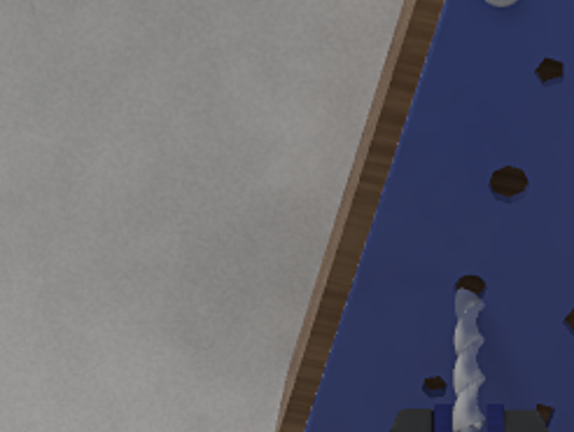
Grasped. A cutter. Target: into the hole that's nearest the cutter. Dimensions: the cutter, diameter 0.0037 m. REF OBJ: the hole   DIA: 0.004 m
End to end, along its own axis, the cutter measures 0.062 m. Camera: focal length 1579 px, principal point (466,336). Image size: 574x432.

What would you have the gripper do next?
It's lined up and straight, so guide it straight in.
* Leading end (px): (469,297)
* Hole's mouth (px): (470,289)
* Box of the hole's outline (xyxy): [455, 275, 485, 303]
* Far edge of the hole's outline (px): (470,303)
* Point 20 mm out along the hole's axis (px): (470,365)
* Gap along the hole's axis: 2.4 mm
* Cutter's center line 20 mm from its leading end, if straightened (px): (469,375)
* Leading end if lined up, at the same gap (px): (470,297)
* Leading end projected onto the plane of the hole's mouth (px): (469,289)
